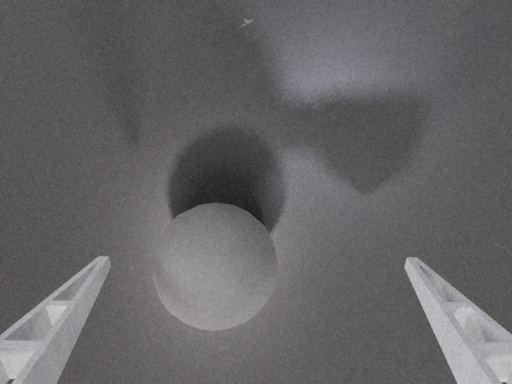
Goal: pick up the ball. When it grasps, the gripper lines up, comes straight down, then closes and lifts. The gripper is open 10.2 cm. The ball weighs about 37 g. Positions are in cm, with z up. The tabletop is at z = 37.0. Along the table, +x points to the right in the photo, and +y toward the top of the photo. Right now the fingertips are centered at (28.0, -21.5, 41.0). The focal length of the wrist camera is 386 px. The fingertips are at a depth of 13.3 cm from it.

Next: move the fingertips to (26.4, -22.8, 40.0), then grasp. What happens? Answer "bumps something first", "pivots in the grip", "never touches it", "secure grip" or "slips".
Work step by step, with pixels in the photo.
Open fingertips: (84, 273) and (349, 274)
Their height above the table: 3.0 cm
Way in: clear.
The fingers overlap it by 1.9 cm from their tips.
Width at the pads: 4.6 cm
Once gripped, the pads press on it about 10° from head-on.
Weight: about 37 g
Center of mass: (215, 264), 0.1 cm horizontally from the middle of where it's gripped
The pads can hold that.
Answer: secure grip

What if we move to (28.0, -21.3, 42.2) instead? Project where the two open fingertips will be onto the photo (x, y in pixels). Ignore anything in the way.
(96, 278) and (418, 280)

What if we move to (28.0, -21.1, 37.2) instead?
(139, 198) and (376, 198)
